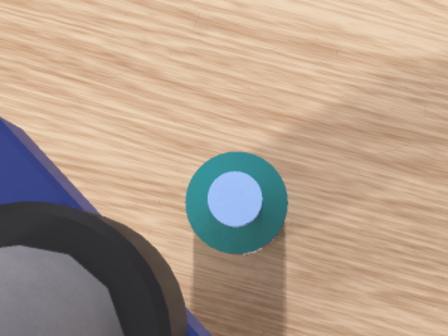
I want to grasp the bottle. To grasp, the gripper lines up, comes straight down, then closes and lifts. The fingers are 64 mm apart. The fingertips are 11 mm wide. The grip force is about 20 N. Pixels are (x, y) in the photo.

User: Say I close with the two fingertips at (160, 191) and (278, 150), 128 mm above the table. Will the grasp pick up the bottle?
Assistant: No.
